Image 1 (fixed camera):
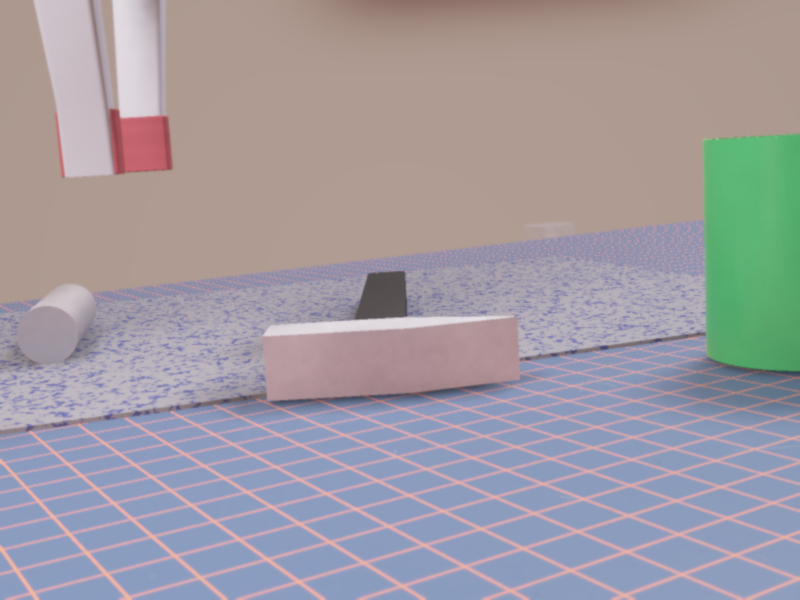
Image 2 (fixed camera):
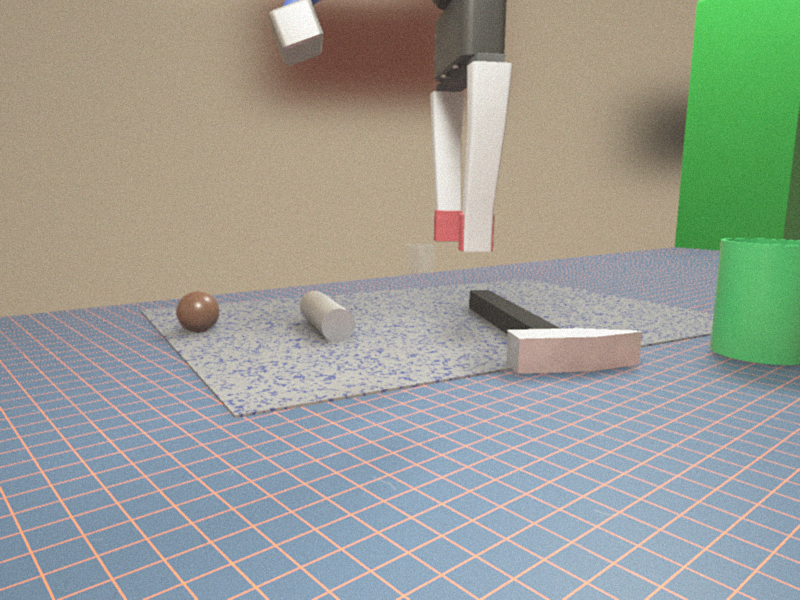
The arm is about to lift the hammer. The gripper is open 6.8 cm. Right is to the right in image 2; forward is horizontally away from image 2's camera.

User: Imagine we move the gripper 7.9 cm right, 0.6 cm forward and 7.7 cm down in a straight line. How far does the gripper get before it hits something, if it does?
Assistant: About 10.1 cm
